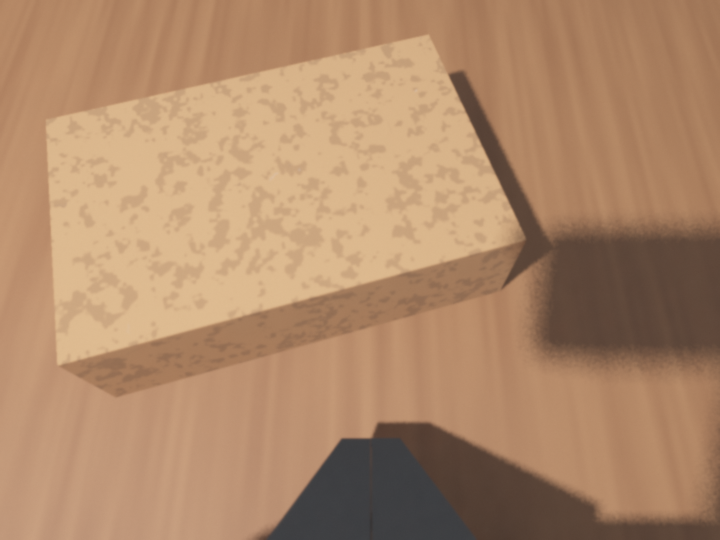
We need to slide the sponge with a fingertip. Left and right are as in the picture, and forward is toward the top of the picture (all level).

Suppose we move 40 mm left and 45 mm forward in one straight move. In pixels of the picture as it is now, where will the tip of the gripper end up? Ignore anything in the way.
(213, 276)

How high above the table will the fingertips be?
9 mm

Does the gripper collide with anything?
Yes

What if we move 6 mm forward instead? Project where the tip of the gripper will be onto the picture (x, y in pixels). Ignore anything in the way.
(370, 433)

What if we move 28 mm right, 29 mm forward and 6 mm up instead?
(492, 328)
